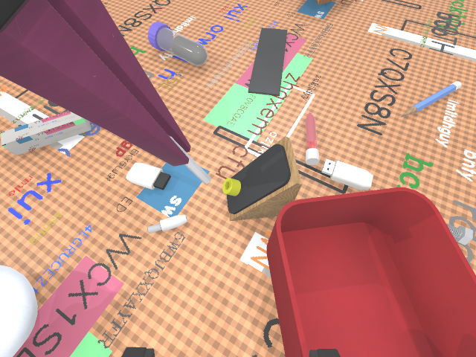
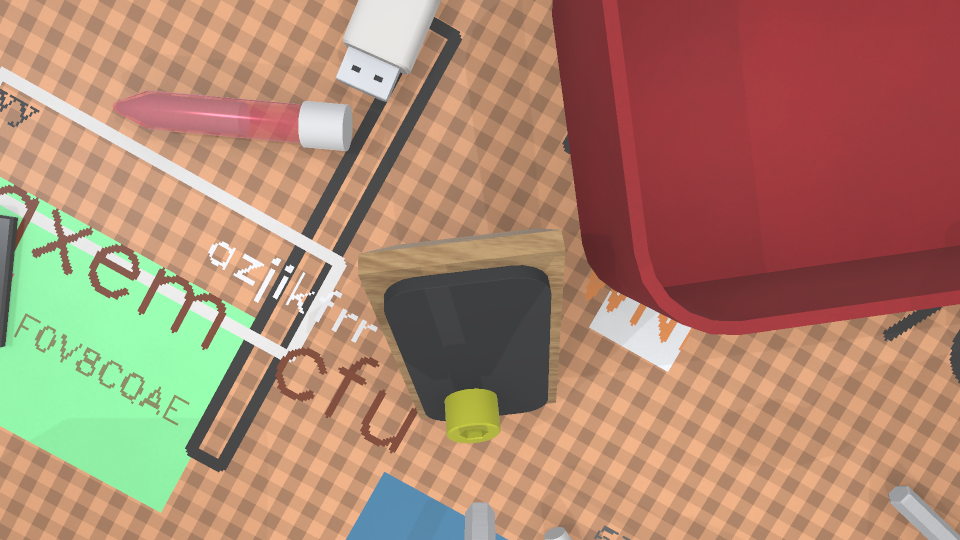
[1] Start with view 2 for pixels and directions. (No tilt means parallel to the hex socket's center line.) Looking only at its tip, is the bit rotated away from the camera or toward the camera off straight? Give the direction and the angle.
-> Away from the camera, 31.9°
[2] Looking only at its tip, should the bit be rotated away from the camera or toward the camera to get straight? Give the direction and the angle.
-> Toward the camera, 31.9°
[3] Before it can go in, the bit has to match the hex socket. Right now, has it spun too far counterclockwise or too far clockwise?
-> clockwise
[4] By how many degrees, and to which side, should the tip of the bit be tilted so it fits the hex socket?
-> 3.7° to the left
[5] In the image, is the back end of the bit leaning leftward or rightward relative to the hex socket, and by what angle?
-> Leftward, 3.7°
